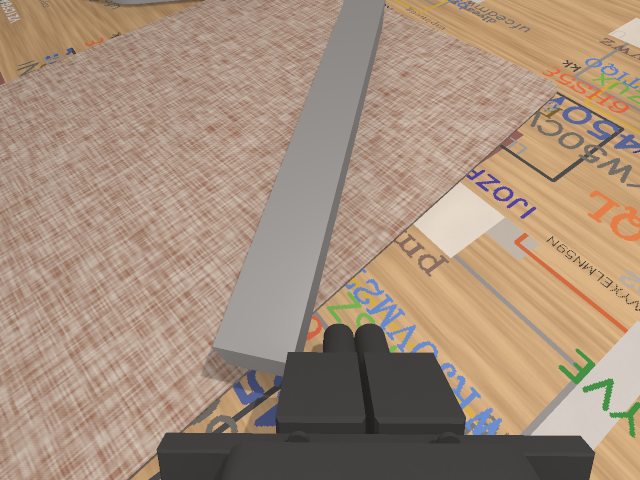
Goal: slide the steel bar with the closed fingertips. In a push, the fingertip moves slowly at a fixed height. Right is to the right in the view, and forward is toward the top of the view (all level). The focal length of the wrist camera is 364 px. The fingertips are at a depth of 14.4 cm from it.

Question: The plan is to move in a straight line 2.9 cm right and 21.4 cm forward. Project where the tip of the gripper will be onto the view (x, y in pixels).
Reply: (379, 46)

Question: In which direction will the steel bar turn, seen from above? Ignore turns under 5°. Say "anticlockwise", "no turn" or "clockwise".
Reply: no turn
